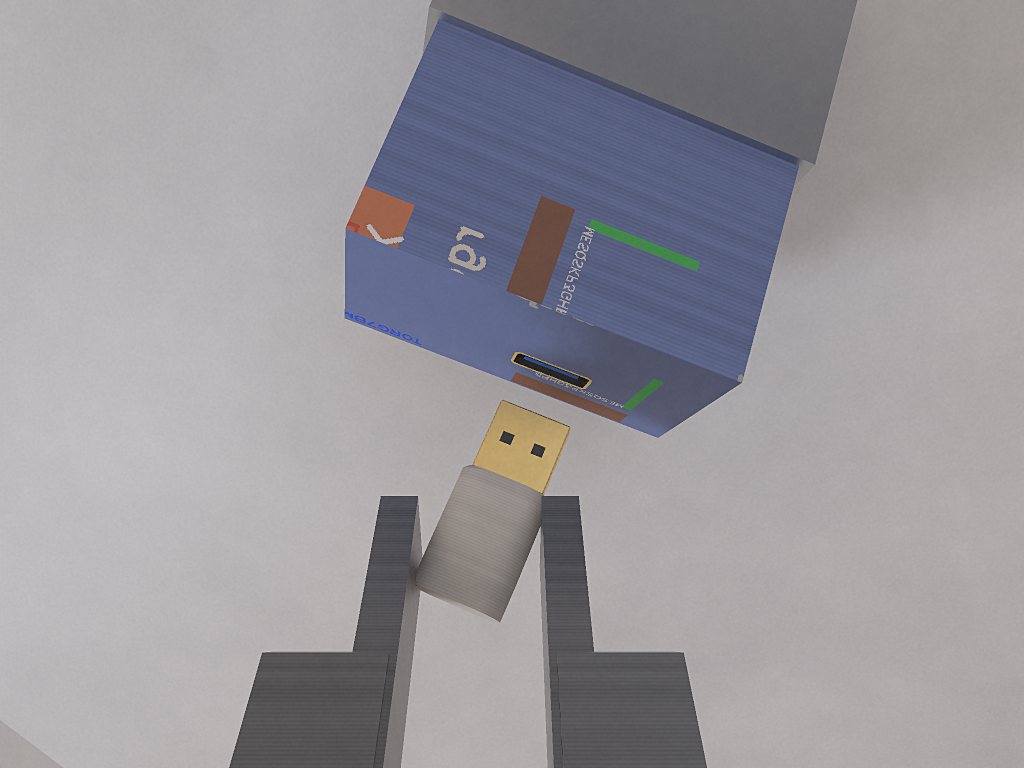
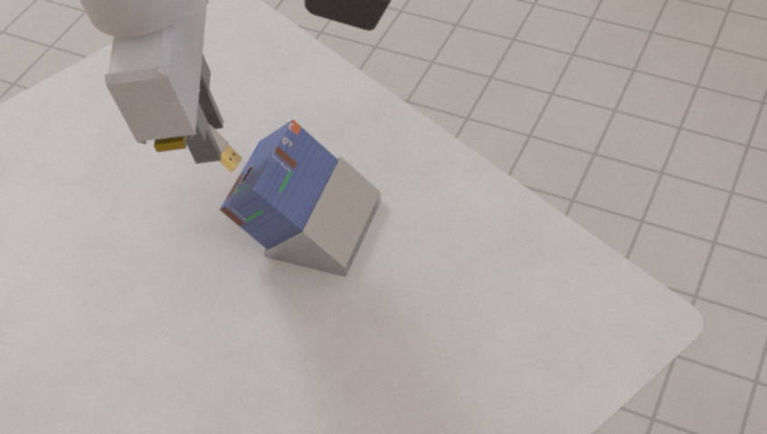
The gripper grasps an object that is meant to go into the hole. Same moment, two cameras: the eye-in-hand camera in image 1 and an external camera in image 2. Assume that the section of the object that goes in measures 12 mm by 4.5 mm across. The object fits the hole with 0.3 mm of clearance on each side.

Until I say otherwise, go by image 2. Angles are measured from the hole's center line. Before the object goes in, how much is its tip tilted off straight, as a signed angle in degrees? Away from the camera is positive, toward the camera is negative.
-3°

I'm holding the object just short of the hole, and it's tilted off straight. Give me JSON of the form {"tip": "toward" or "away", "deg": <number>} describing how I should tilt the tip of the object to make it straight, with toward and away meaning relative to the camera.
{"tip": "away", "deg": 3}

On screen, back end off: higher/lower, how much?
Higher, 3°
